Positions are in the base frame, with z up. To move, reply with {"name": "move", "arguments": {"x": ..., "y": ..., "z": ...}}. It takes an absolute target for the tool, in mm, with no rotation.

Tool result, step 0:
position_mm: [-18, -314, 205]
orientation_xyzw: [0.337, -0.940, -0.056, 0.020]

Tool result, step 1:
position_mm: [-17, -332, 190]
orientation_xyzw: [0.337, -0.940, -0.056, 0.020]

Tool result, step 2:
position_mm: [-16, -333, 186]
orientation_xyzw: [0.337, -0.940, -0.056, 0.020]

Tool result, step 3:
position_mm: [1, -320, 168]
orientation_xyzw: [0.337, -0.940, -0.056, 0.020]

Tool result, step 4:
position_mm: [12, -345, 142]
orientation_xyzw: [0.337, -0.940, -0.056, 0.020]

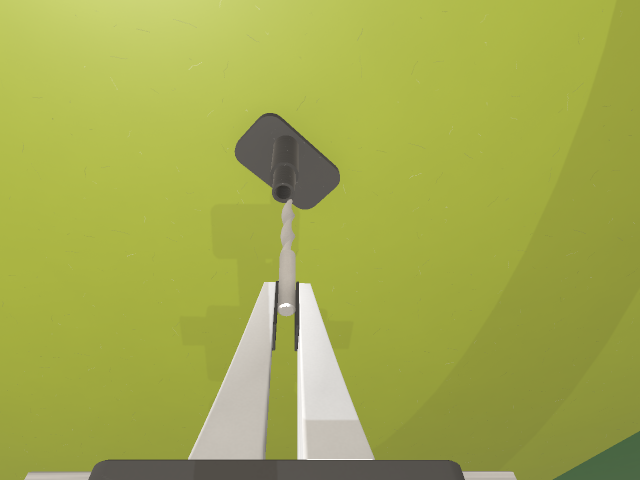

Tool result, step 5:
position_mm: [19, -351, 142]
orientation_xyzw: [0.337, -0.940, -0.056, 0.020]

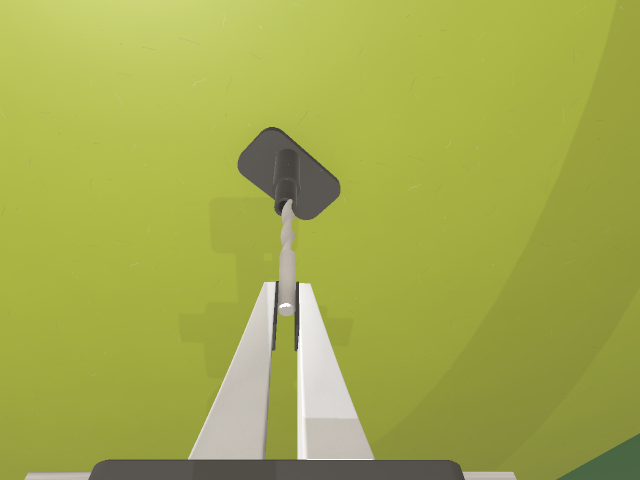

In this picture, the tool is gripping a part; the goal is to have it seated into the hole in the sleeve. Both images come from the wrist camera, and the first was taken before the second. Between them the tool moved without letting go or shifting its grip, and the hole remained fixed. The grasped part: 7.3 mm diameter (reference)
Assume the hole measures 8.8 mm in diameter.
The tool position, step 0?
[-18, -314, 205]

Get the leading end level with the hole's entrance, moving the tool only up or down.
{"name": "move", "arguments": {"x": 19, "y": -351, "z": 138}}
